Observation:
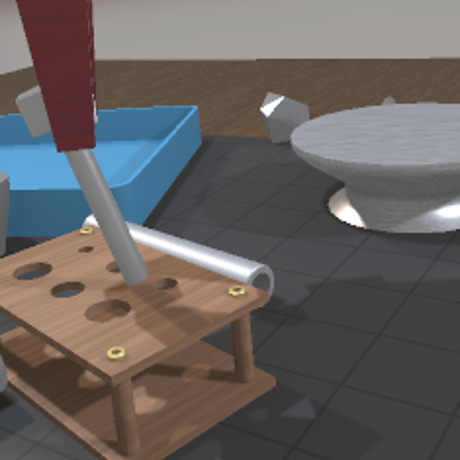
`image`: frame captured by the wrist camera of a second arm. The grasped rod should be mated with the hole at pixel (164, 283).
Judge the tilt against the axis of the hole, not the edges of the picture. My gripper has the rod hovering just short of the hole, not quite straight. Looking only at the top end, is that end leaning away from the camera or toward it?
Away from the camera.
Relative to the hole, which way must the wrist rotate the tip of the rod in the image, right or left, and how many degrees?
Left, 17 degrees
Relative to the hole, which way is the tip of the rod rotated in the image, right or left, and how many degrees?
Right, 17 degrees
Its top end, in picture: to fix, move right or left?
right
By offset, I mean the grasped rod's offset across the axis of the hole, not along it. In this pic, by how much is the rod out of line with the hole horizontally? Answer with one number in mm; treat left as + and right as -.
+7.1 mm
